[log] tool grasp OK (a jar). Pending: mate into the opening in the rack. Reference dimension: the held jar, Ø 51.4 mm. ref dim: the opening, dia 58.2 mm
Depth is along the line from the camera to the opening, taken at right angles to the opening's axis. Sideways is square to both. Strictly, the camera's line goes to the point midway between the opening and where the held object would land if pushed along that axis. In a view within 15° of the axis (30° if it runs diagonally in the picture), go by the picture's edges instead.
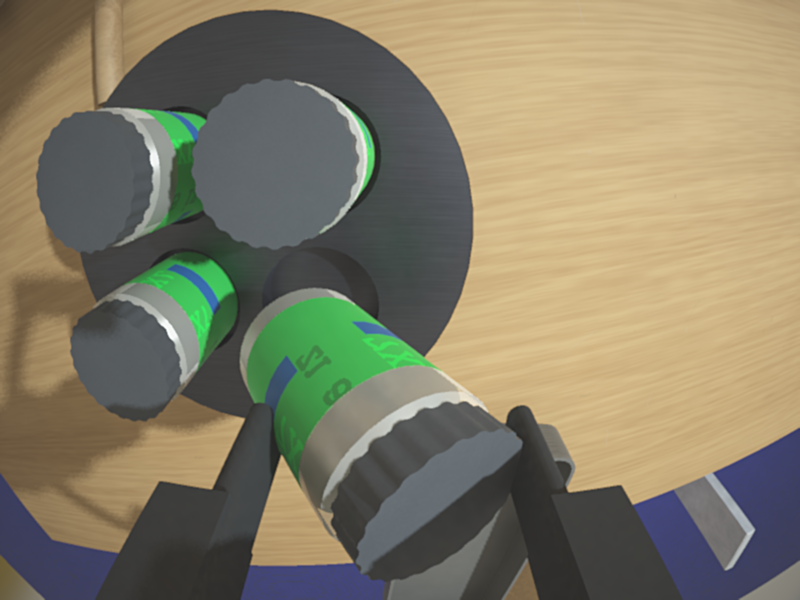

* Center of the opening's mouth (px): (319, 305)
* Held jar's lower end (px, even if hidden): (304, 350)
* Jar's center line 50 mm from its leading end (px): (369, 428)
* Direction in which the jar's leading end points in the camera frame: [-0.55, -0.35, 0.76]
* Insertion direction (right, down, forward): [-0.01, -0.36, 0.93]
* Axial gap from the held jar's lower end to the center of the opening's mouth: 47.8 mm
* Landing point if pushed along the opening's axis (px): (324, 304)
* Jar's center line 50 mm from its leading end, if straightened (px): (271, 435)

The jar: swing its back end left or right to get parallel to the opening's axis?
Left

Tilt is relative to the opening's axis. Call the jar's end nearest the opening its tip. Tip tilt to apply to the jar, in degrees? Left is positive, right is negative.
-30°

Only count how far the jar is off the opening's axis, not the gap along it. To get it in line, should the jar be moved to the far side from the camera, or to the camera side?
To the far side from the camera, 1.7 mm.

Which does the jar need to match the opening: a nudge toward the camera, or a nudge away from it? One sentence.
It needs a nudge away from the camera.

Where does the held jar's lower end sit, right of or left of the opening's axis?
Right

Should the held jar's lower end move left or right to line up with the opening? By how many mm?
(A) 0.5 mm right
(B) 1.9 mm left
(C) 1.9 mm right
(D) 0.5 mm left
B
